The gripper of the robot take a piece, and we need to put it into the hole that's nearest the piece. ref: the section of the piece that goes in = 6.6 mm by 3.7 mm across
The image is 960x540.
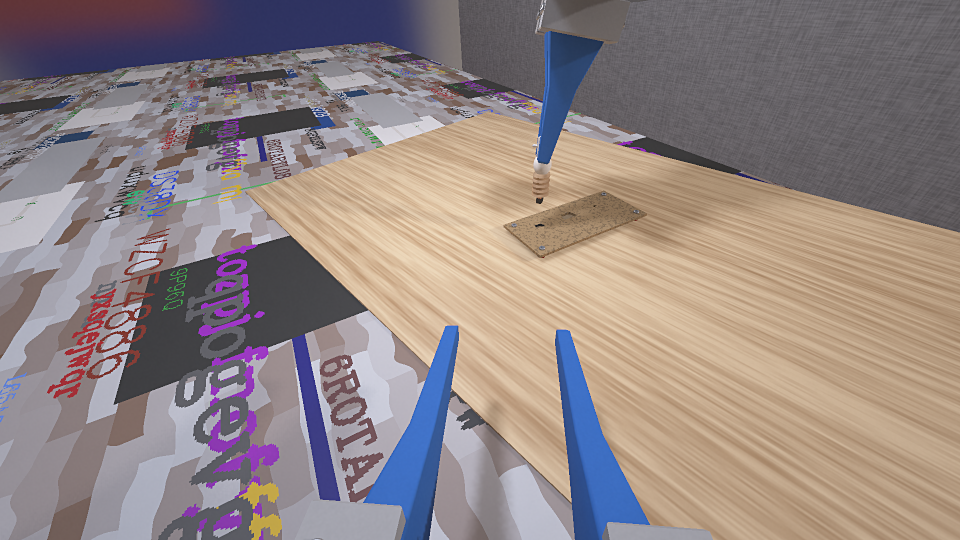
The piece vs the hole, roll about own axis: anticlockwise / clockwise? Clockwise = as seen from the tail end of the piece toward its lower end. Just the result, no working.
Anticlockwise
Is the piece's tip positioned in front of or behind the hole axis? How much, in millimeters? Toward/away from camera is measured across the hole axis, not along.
Behind, 1.1 mm
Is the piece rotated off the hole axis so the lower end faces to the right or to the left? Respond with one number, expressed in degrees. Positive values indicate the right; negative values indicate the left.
0
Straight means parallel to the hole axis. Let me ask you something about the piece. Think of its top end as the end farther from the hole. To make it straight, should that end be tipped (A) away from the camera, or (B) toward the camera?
B
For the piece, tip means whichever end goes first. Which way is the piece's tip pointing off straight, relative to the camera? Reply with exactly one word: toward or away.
toward
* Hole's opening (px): [539, 225]
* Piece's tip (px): [539, 202]
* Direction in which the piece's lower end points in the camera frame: [0.01, 0.86, 0.51]
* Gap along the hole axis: 17.9 mm
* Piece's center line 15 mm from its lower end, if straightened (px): [540, 181]
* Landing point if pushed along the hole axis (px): [537, 224]
